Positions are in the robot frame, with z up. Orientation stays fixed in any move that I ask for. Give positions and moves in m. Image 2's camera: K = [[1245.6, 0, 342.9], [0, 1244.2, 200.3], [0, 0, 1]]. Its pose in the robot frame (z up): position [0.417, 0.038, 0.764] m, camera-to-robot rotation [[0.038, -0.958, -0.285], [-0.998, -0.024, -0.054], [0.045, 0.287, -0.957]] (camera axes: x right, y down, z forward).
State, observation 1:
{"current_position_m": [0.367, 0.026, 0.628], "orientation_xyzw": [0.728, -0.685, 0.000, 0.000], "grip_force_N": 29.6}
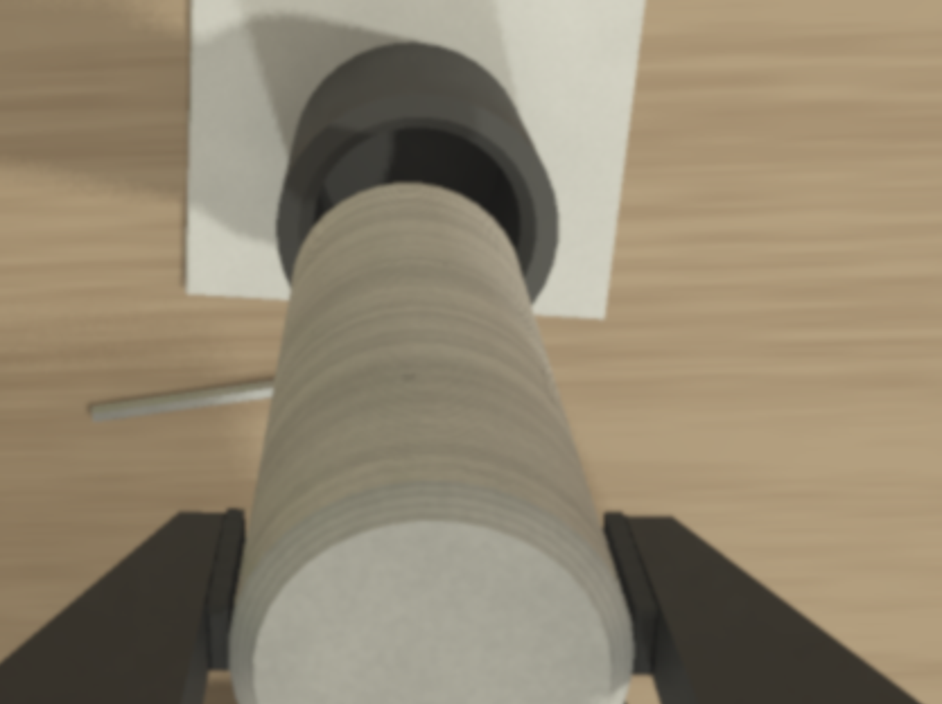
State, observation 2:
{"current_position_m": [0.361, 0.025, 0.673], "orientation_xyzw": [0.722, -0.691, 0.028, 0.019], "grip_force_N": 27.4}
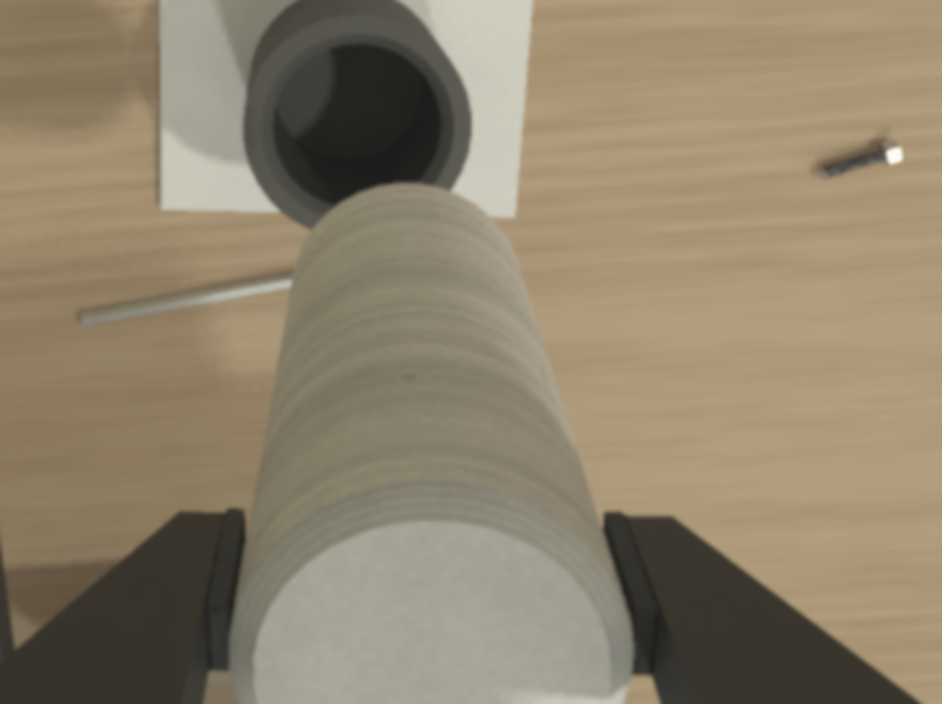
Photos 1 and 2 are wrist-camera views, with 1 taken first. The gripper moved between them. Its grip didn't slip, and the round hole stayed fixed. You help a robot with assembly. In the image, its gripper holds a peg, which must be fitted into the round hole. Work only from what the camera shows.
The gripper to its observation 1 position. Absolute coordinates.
[0.367, 0.026, 0.628]
